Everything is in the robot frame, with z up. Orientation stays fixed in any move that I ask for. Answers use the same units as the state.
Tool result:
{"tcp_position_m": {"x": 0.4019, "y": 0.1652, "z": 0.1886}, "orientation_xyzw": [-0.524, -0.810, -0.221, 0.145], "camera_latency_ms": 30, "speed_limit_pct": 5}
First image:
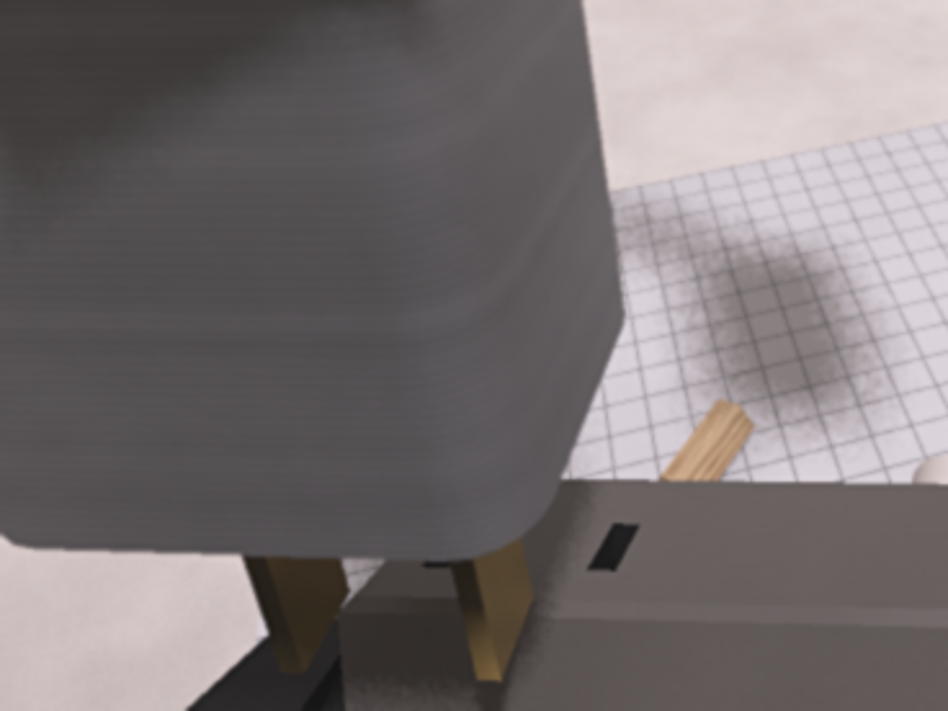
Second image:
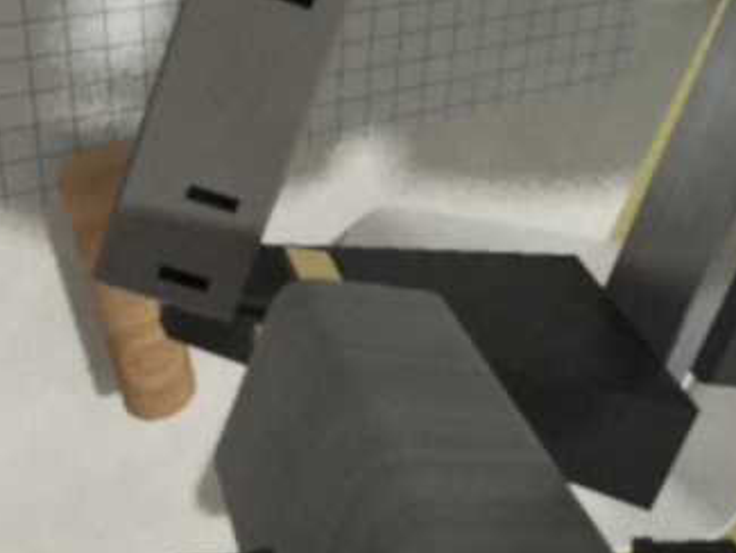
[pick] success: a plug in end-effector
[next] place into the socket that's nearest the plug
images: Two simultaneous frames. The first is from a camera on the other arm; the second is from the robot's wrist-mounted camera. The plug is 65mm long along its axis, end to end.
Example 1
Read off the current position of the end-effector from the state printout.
{"x": 0.4019, "y": 0.1652, "z": 0.1886}
